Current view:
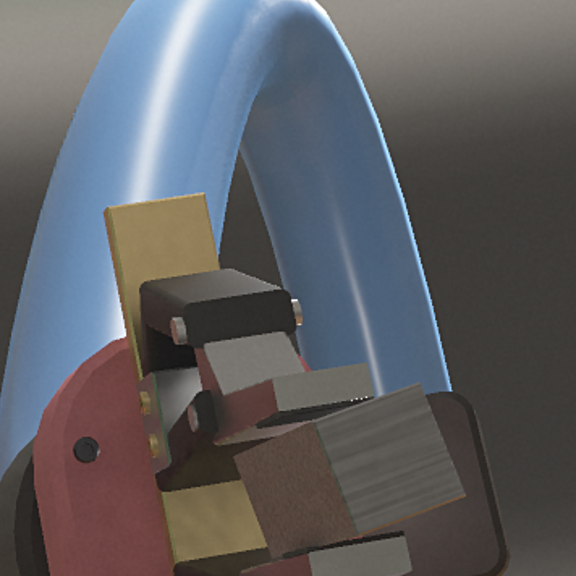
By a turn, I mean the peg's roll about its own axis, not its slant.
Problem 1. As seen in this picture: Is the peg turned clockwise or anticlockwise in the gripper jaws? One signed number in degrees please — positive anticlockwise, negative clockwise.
10
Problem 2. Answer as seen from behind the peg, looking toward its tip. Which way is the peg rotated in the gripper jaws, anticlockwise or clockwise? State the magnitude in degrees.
10° clockwise
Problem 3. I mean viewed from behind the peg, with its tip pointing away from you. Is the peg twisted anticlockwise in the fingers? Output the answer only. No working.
no
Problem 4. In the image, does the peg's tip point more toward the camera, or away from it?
toward
